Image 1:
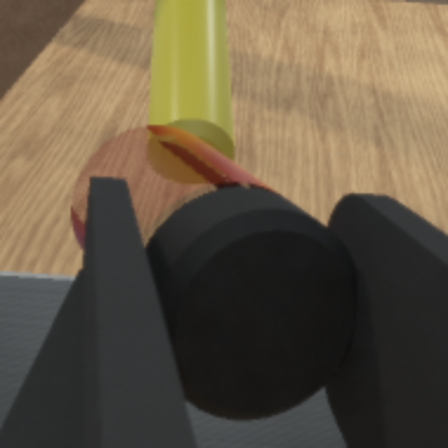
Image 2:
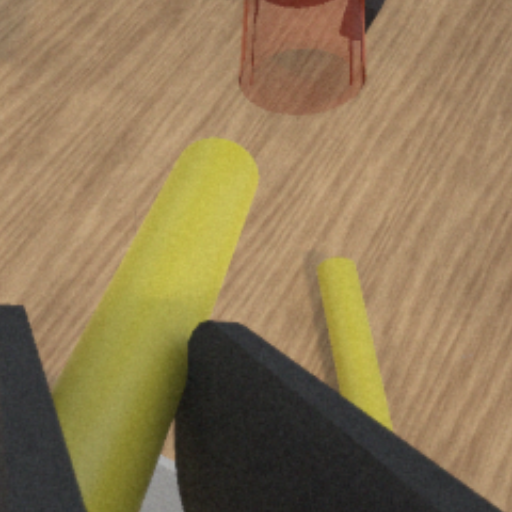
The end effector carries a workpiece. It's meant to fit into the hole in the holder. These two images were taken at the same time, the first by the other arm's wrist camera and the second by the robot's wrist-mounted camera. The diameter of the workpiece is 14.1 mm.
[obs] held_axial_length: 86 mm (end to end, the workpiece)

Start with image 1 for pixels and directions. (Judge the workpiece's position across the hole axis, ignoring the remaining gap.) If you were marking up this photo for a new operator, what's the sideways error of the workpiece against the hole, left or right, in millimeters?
Right, 13.8 mm
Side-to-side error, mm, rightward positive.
13.8 mm
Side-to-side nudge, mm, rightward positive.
-13.8 mm
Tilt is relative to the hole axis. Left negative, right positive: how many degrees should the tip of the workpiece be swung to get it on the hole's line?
17°
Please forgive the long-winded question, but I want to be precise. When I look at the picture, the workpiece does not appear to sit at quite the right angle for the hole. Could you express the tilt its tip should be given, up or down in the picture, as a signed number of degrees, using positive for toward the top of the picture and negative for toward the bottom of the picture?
+26°
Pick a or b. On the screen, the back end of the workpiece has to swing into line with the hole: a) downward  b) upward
a
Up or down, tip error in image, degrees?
Down 26°
